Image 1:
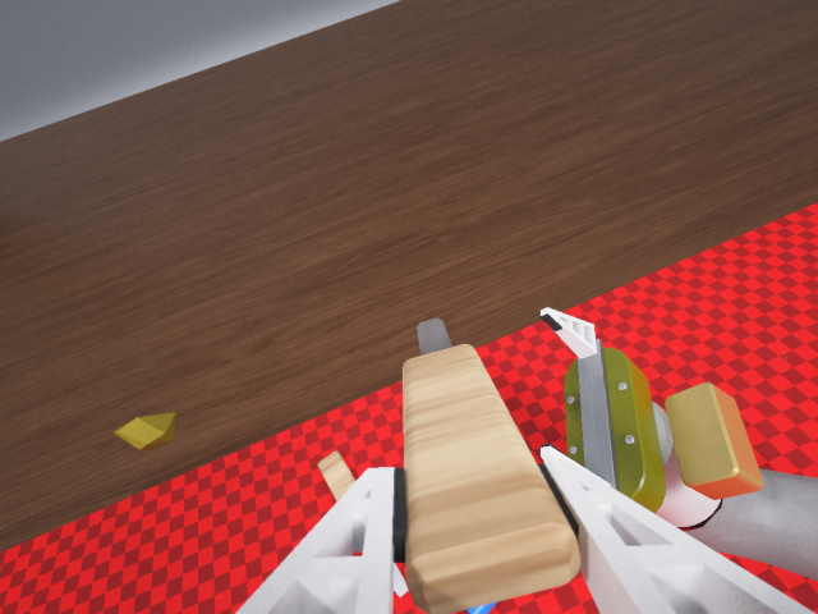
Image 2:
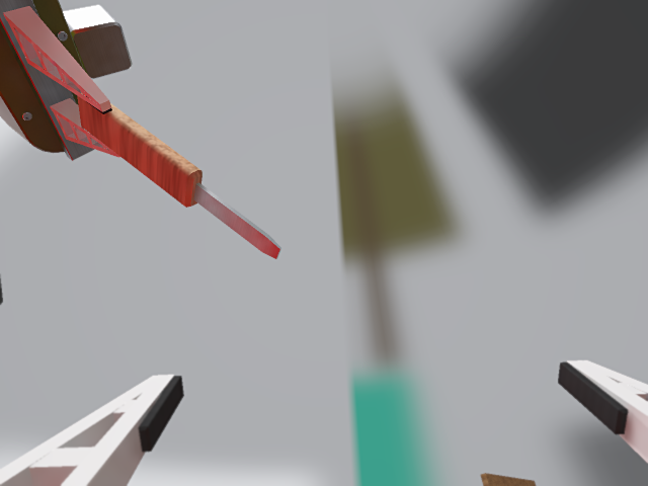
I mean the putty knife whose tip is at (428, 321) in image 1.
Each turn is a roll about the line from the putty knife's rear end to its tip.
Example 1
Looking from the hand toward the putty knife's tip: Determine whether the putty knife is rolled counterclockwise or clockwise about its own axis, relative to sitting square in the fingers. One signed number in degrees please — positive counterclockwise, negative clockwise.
+14
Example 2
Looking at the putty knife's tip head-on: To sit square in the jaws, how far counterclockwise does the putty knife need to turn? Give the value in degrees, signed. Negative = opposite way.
+14
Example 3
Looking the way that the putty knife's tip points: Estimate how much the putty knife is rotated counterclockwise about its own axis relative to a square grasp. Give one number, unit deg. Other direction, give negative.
+14
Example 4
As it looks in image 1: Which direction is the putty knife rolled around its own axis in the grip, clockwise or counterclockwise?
counterclockwise
